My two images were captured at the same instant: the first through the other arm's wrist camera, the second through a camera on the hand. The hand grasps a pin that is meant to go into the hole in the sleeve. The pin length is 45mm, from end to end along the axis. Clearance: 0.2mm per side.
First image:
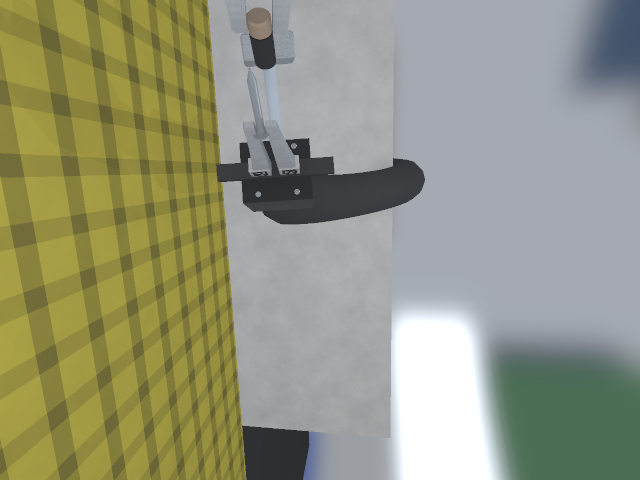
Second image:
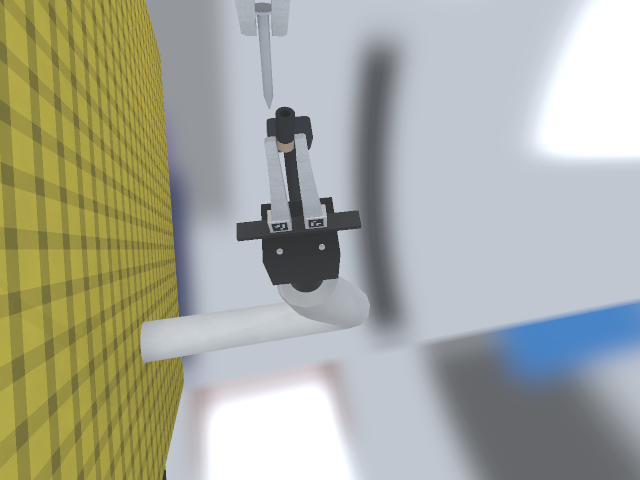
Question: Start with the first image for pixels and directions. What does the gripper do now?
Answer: Tilt the pin's tail end 9° away from the camera, pivoting on its tip. Move the pin 8 mm right and 2 mm away from the camera. Then guide it straight in.
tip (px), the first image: [249, 68]
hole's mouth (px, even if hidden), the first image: [265, 60]
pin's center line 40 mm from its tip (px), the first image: [260, 127]
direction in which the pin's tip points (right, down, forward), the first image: [0.01, -0.42, -0.91]
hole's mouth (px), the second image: [285, 113]
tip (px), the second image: [269, 108]
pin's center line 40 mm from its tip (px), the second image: [263, 21]
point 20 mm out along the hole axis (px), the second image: [285, 79]
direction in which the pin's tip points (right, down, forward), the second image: [-0.04, 0.61, 0.79]
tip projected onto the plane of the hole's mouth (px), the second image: [269, 110]
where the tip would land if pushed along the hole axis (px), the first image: [249, 66]
